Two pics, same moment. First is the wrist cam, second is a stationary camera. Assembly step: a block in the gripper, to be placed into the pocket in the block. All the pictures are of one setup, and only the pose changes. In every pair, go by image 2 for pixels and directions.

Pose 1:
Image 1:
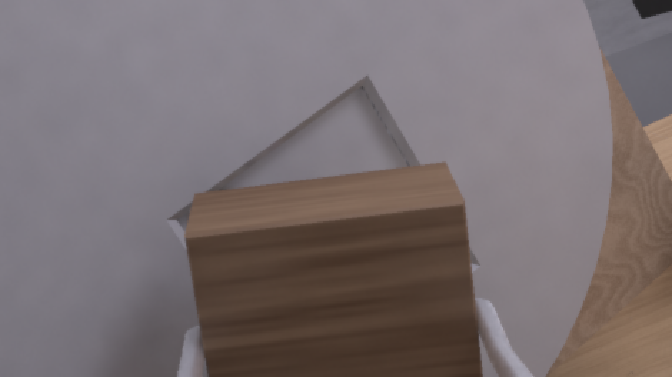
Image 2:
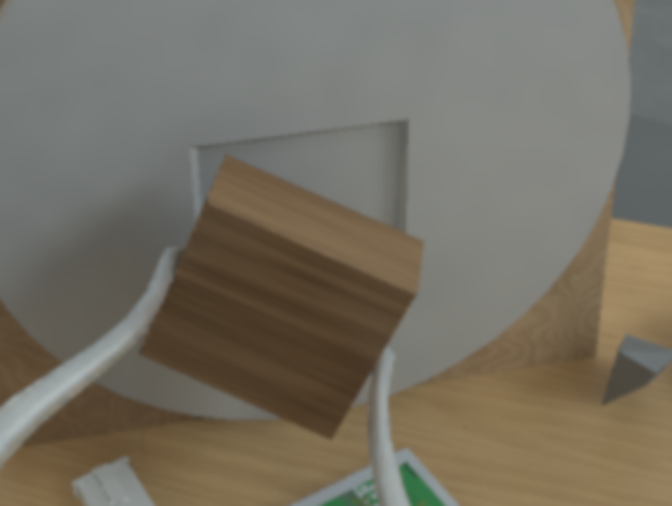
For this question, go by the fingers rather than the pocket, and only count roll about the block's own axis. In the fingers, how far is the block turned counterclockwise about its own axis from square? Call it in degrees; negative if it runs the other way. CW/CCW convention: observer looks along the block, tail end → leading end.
1
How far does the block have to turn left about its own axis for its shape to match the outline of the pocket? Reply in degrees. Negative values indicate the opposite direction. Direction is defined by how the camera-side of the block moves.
23
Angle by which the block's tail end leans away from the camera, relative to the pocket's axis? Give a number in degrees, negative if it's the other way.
-6
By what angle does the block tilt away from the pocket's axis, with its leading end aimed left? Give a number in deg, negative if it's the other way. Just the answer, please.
-21
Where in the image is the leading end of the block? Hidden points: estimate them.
(286, 272)

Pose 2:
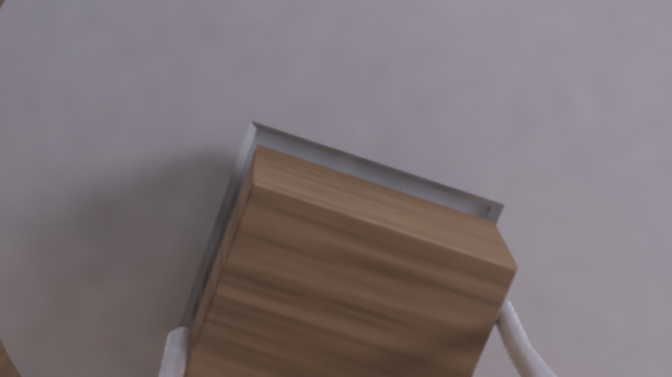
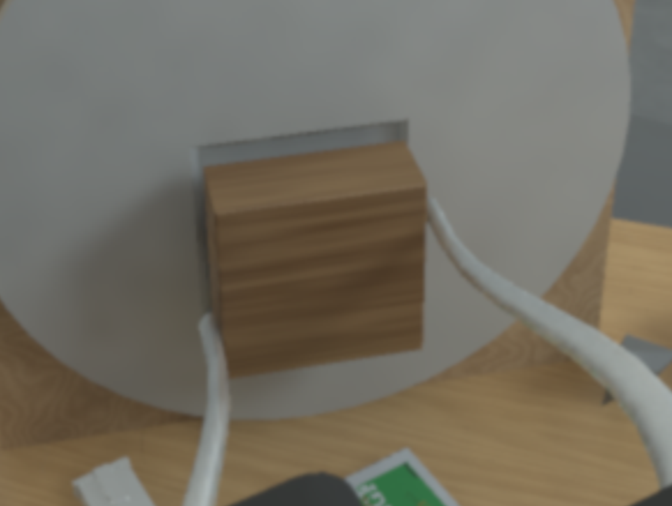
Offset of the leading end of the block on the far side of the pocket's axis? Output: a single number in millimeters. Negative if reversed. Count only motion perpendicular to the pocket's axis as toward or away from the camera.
-0.1
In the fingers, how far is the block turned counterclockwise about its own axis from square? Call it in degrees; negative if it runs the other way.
-25
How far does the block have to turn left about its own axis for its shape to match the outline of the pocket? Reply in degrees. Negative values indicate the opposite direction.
0
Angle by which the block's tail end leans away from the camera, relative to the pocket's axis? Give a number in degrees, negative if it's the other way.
0
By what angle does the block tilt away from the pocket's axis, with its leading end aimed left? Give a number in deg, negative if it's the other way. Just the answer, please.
0
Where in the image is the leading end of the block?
(306, 235)
